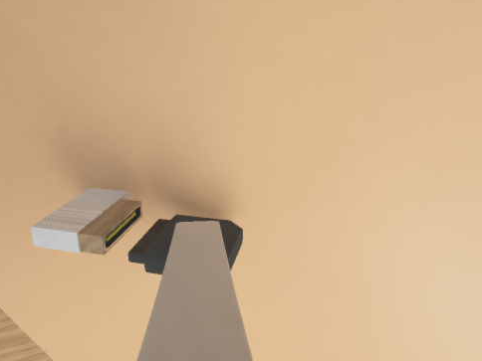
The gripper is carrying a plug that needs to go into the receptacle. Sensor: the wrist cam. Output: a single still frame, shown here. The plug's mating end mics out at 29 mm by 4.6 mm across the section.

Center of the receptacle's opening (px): (124, 225)
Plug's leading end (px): (145, 238)
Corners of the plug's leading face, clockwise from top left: (159, 217), (160, 227), (128, 263), (127, 252)
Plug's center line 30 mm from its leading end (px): (216, 248)
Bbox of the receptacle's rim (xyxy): [104, 205, 140, 249]
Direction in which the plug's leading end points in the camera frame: [-0.96, -0.07, 0.27]
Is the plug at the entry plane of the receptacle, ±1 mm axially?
No
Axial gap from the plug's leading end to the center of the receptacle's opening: 9 mm
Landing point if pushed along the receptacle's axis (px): (126, 236)
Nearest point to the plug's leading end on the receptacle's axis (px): (143, 228)
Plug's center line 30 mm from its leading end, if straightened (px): (216, 248)
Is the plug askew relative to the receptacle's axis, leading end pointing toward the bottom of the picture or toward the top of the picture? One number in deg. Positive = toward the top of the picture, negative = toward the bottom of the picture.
0
